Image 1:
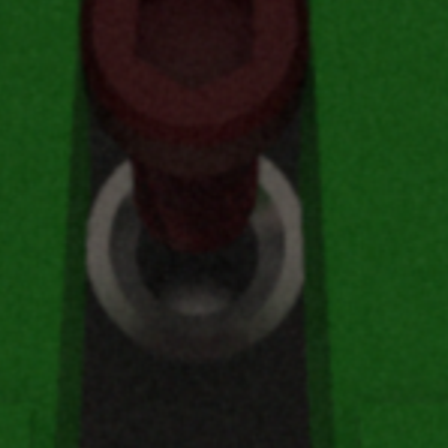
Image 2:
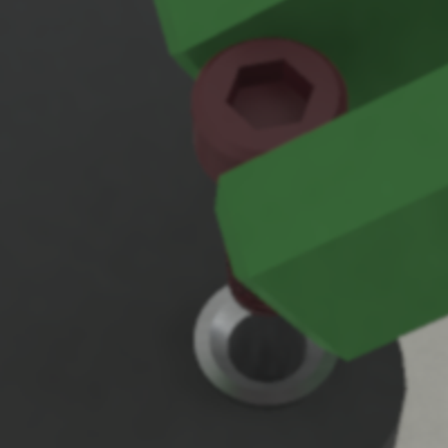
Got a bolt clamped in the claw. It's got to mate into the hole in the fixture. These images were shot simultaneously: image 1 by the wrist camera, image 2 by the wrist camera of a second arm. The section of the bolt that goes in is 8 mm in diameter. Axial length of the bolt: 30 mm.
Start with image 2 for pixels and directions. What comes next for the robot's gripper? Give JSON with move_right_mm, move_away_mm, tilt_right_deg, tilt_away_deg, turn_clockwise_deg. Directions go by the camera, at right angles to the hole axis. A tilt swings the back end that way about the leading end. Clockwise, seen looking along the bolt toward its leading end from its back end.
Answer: {"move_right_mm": 0.0, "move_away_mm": 0.1, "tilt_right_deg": 0, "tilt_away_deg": 0, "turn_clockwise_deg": 0}
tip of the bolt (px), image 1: (195, 192)
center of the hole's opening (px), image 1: (197, 244)
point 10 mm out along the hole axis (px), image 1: (197, 202)
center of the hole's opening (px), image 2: (267, 338)
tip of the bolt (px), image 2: (268, 282)
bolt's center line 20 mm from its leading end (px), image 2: (269, 166)
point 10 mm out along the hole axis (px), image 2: (267, 291)
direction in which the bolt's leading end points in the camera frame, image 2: [-0.01, 0.46, 0.89]
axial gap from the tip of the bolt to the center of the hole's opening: 12 mm
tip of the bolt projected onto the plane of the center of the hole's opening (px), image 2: (267, 339)
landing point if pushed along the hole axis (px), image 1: (195, 244)
